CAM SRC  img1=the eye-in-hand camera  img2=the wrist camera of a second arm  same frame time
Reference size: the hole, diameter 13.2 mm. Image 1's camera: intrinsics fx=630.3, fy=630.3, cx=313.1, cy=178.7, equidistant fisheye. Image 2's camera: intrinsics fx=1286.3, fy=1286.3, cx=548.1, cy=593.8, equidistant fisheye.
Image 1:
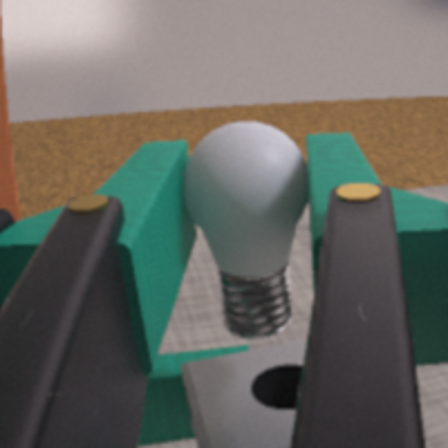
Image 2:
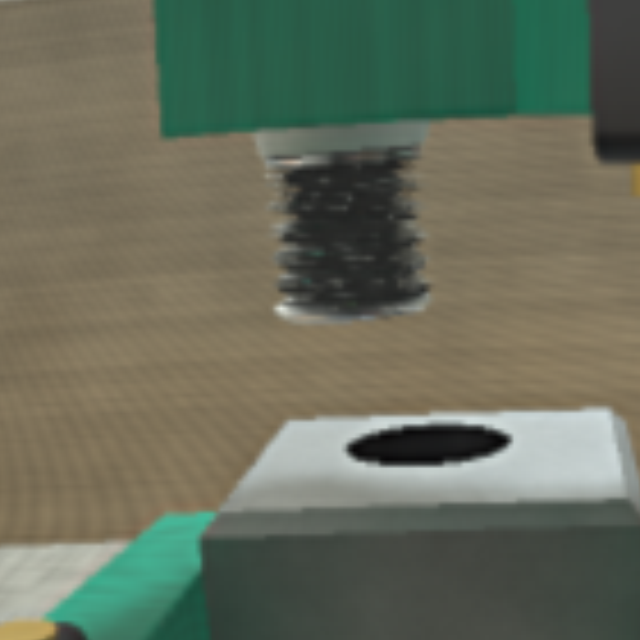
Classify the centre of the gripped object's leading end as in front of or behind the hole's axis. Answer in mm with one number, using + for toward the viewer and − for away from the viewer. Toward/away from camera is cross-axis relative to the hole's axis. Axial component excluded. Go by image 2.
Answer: +2.8

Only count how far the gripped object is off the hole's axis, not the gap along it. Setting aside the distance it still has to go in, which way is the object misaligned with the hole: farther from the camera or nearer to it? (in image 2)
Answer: Nearer
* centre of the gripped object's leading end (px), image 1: [257, 322]
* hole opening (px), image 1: [288, 386]
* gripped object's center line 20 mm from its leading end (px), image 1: [248, 213]
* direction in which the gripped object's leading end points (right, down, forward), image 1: [0.04, 0.95, 0.32]
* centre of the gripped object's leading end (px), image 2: [354, 310]
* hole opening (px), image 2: [428, 443]
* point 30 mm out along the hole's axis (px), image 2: [410, 58]
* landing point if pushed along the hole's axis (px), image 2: [364, 457]
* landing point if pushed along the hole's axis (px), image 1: [262, 375]

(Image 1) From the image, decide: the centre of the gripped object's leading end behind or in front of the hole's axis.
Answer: behind

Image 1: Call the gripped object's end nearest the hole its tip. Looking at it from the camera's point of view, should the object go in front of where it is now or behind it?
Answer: front
